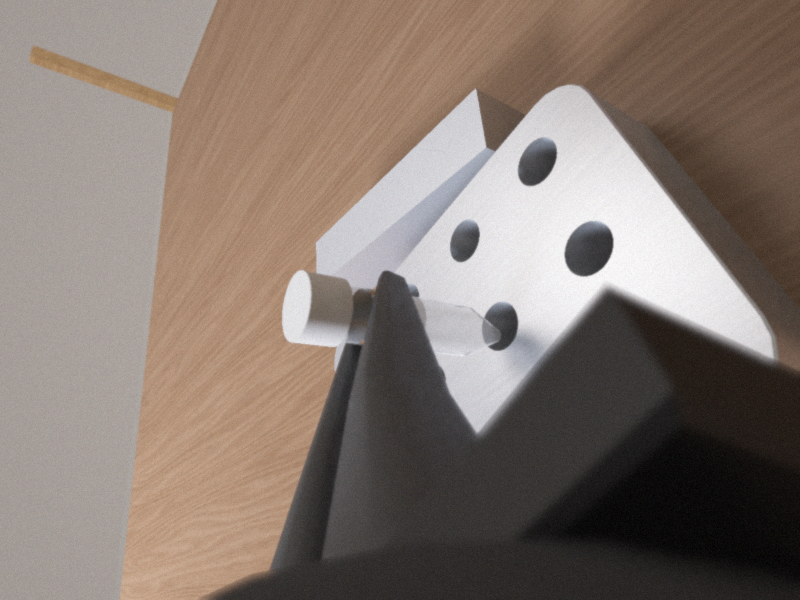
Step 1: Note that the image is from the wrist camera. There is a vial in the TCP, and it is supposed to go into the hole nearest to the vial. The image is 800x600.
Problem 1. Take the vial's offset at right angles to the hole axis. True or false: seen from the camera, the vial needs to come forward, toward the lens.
False
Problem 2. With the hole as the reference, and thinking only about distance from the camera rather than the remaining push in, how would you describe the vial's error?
Closer to the camera than the target
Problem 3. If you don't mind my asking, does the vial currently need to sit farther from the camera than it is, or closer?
farther
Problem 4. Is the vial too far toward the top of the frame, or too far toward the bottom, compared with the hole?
Too far toward the bottom
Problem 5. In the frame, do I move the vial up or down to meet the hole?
up
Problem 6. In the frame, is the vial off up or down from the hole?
down
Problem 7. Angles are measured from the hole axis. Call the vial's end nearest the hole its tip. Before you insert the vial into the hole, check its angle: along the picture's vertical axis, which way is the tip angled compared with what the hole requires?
Up
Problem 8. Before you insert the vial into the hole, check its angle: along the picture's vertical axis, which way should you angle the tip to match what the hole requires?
Down
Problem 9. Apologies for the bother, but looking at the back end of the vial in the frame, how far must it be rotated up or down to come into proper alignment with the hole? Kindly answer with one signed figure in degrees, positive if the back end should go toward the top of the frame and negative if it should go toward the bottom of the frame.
+2°
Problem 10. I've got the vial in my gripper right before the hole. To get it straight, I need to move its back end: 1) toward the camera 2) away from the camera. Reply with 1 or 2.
1
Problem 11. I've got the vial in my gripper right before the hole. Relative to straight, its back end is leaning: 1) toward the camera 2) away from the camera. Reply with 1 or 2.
2
